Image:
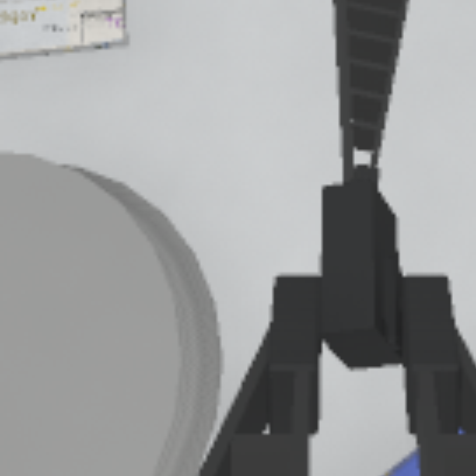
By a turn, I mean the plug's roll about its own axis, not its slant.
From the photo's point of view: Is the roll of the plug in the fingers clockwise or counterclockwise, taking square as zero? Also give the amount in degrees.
Counterclockwise, 18°
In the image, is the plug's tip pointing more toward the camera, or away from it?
Away
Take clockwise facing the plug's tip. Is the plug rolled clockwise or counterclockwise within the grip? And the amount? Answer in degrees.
Clockwise, 18°
